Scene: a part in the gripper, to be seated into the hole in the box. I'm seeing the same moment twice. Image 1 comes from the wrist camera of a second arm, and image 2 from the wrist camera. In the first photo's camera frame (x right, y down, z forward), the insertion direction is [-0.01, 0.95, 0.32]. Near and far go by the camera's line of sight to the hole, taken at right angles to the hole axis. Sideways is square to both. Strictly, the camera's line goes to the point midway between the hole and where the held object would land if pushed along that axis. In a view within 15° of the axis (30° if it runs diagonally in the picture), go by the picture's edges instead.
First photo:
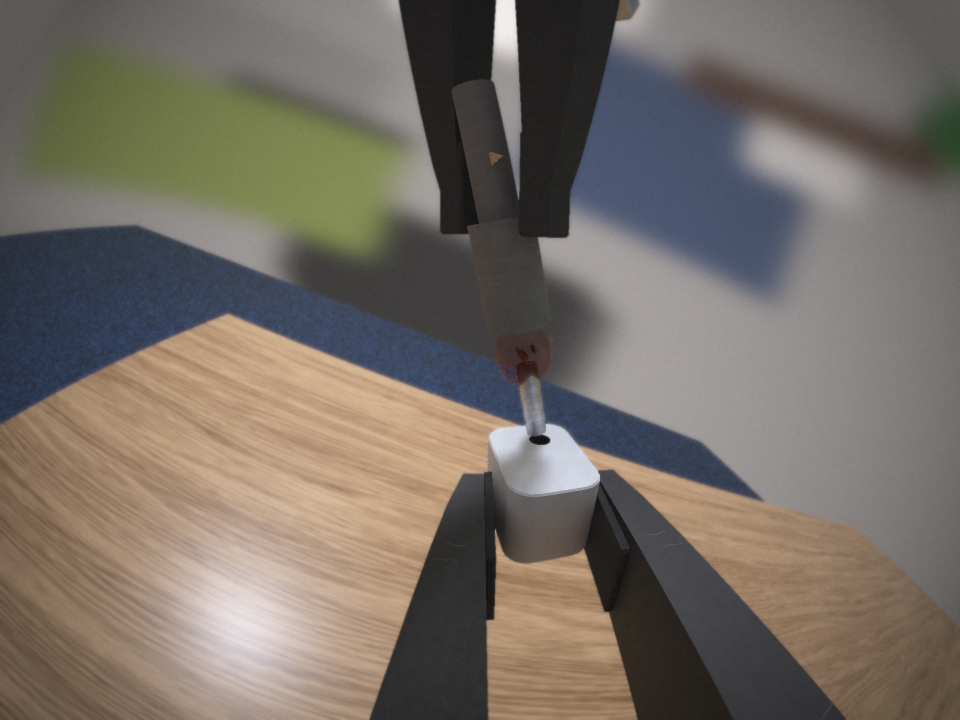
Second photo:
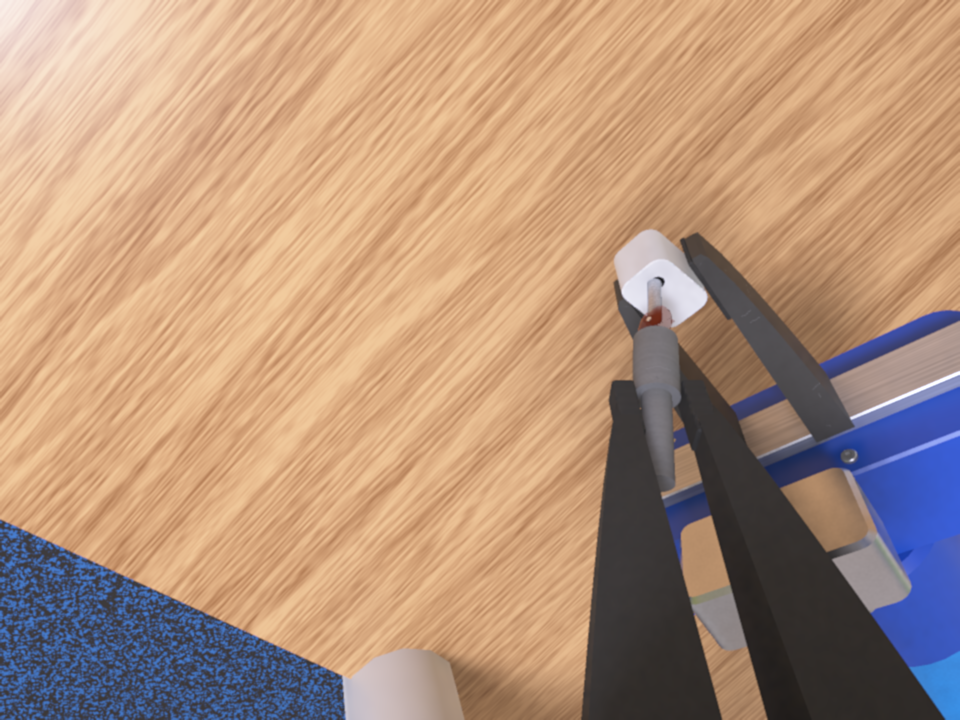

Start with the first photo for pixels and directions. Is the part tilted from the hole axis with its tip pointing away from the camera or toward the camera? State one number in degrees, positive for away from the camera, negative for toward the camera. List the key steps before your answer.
If it were straight, the part would be seen about 61° from end-on
It's seen about 59° from end-on
Its tail end leans 61 - 59 = 2° toward the camera, so its tip points away from the camera
So: 2
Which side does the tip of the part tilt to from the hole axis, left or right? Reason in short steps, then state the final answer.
Tip at (536, 431)
50 mm back along its center line: (488, 160)
If it were straight, that would be at (549, 158)
The difference has a component of 60.1 px left
At about 6.07 px/mm, that's 60.1 / 6.07 = 9.9 mm
Its tail end leans asin(9.9 / 50) = 11° that way, so its tip points right
So: right
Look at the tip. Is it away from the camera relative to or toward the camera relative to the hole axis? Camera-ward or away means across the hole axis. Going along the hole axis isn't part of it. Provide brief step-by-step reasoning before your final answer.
The first photo: tip at (536, 431), hole at (539, 439)
The second photo: tip at (654, 283), hole at (657, 282)
Let g be the gap along the axis, d the offset away from the first photo's camera, and s the offset to the right in the first photo
s ≈ -0.8 mm
In the first photo it looks 1.6 mm out along the axis: 0.87 g + 0.5 d = 1.6
In the second photo it looks -0.1 mm out along the axis: 0.61 g - 0.79 d - 0.07 s = -0.1
Solving: g = 1.2 mm, d = 1.1 mm
So: away
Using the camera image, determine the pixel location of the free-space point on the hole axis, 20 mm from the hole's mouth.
(547, 339)
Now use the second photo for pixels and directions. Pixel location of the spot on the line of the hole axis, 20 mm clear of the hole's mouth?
(672, 327)
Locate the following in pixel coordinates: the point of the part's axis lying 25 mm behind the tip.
(655, 350)
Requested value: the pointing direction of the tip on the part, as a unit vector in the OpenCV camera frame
[0.15, -0.75, 0.64]
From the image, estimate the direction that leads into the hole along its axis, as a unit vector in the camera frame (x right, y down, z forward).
[0.01, -0.66, 0.75]
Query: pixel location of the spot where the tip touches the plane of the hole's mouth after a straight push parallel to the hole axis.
(653, 281)
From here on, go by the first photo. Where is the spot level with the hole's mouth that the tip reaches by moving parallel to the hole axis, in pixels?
(536, 436)
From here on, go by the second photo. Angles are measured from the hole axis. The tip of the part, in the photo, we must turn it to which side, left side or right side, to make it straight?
left
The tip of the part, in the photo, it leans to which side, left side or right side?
right
